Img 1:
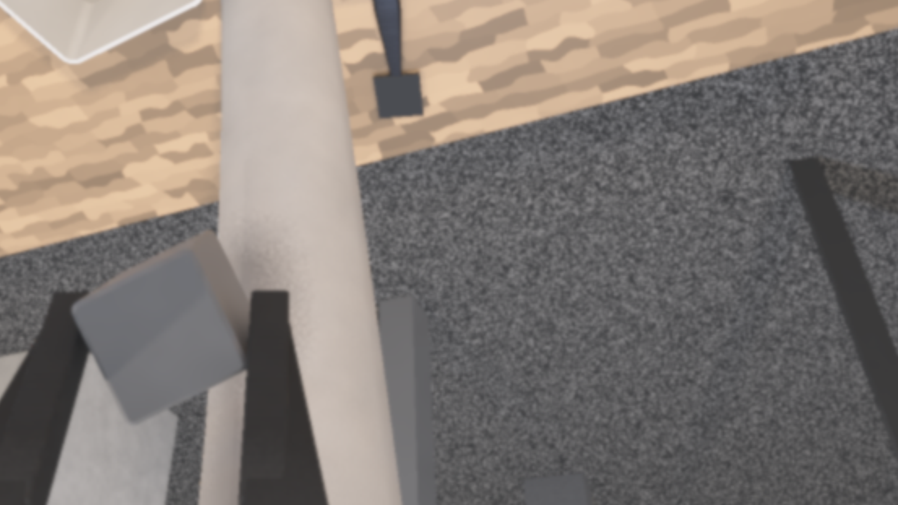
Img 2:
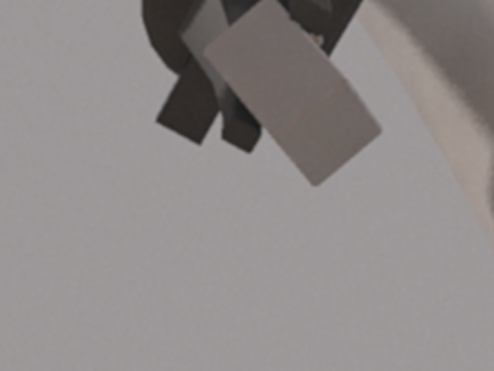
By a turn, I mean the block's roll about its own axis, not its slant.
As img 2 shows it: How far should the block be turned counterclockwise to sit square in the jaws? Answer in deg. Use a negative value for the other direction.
+26
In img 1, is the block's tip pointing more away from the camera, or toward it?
away
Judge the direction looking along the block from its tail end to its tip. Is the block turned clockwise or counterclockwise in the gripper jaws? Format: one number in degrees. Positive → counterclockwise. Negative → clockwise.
+26
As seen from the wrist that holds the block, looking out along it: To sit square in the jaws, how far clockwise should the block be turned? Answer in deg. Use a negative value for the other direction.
+26
